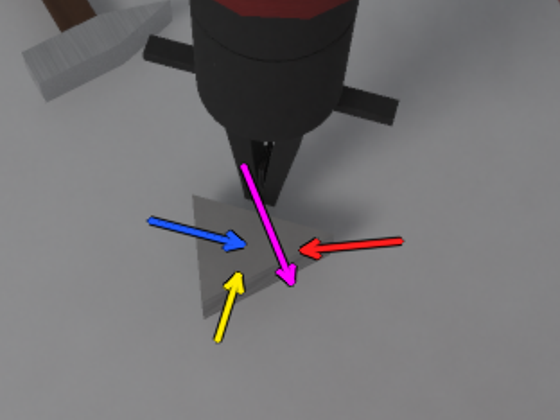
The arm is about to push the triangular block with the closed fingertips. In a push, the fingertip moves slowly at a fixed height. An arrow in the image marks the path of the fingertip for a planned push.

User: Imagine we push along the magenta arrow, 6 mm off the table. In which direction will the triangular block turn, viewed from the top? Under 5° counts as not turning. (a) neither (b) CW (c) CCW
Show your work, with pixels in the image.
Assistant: The push goes from (243, 166) to (291, 282).
In the image, it goes mostly down.
The center of mass is at (242, 253). Projected to the push's height, it's at (242, 259).
The push's line passes right of the center of mass.
Pushing down, right of the center of mass, turns it clockwise.
Answer: b
